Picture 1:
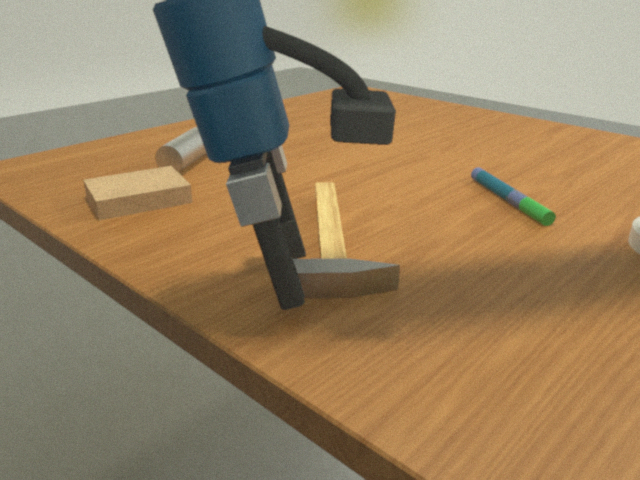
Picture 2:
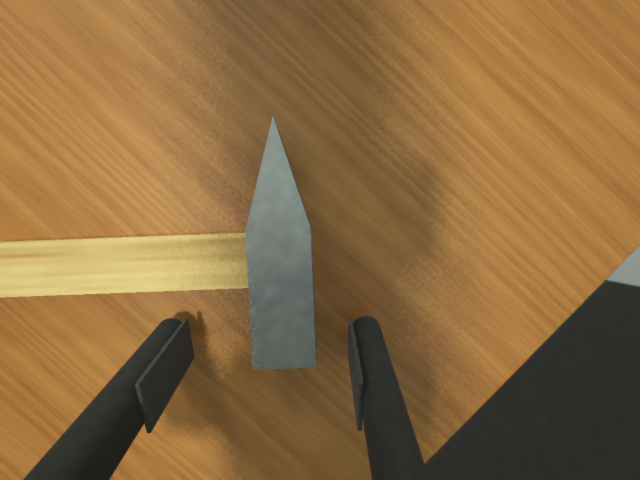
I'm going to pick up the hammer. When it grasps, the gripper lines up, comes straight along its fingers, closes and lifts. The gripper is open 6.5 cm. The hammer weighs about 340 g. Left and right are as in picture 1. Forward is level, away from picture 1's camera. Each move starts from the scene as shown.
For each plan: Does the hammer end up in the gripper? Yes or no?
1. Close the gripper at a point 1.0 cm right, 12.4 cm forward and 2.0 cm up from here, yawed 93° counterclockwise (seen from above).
No
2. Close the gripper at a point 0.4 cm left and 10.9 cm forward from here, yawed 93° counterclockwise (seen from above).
No
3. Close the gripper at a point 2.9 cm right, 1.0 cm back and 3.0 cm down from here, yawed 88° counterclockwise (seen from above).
No
